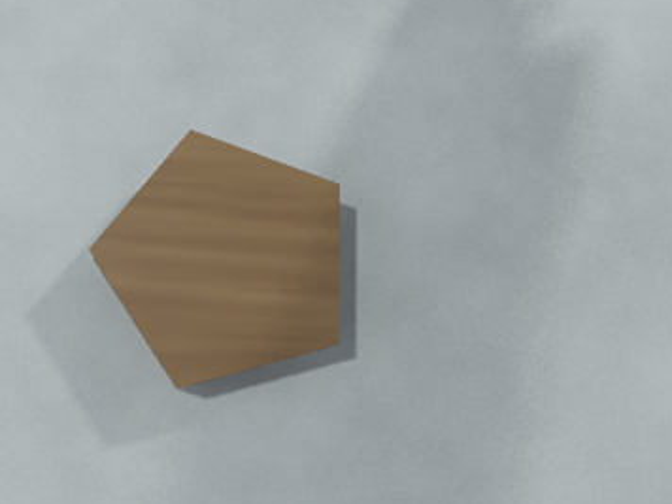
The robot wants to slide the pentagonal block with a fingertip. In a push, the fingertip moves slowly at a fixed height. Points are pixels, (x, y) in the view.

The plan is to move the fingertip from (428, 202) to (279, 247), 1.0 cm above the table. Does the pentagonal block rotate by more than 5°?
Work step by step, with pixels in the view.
In the view, it goes mostly left.
The center of mass is at (224, 262).
The push's line passes through the center of mass.
Pushing left, through the center of mass, slides it with almost no turn.
Answer: No
